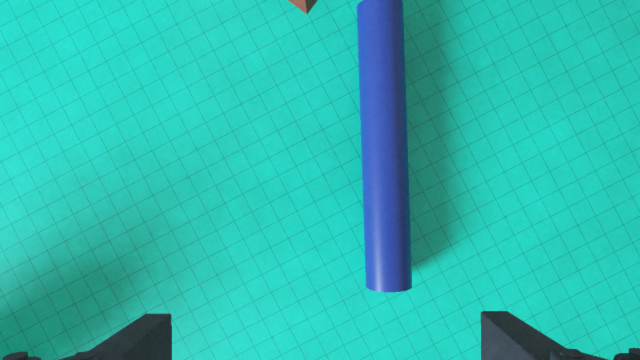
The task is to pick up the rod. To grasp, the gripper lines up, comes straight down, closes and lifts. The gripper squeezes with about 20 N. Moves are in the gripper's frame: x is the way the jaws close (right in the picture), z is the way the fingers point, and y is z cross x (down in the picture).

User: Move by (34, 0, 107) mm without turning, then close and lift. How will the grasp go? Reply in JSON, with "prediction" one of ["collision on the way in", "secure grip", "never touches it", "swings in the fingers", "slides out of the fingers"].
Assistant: {"prediction": "secure grip"}

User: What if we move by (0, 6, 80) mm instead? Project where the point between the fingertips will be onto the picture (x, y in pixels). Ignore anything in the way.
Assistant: (325, 293)

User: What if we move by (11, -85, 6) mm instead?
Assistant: (355, 75)

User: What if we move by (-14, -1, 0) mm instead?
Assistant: (281, 342)
